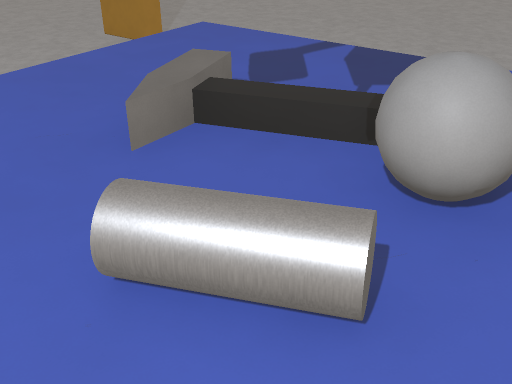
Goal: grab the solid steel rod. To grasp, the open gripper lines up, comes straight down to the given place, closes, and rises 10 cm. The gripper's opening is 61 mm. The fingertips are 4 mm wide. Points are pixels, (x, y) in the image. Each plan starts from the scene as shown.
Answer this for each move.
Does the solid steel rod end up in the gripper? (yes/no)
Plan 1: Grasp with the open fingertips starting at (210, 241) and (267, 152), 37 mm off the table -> no
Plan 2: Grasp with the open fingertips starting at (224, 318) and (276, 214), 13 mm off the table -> yes
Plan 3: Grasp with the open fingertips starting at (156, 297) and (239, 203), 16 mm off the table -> yes
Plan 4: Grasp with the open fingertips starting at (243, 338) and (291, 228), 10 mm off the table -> yes
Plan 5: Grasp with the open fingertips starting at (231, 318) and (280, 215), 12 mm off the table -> yes
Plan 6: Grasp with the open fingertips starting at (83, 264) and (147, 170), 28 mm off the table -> no
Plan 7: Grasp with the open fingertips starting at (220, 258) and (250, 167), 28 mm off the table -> no
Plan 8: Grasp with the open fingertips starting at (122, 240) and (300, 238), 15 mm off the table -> no
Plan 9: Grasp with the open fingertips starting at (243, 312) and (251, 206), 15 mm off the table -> yes
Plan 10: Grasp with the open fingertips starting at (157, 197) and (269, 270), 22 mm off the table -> no
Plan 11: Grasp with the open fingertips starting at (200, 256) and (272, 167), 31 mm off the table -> no
